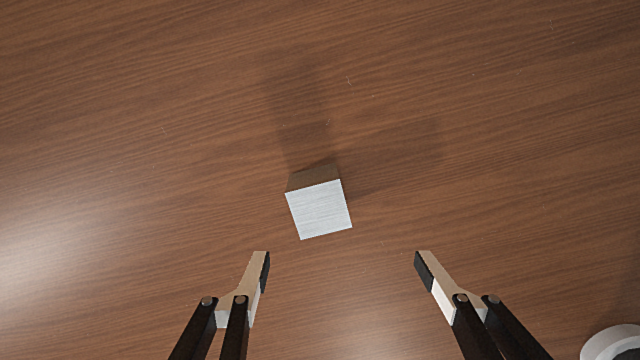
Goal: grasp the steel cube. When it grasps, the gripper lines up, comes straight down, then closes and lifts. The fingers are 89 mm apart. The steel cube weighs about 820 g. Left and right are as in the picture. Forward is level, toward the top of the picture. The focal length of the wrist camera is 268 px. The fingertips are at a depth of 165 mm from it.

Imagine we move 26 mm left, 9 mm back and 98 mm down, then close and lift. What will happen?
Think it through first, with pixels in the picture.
Open fingertips: [259, 203] and [351, 203]
Their height above the table: 18 mm
Way in: clear.
The fingers overlap it by 30 mm from their tips.
Width at the pads: 48 mm
Once gripped, the pads press on it about 5° from head-on.
Weight: about 820 g
Center of mass: [318, 199], 8 mm horizontally from the middle of where it's gripped
The pads can hold that.
Answer: It's held firmly, and lifts cleanly.
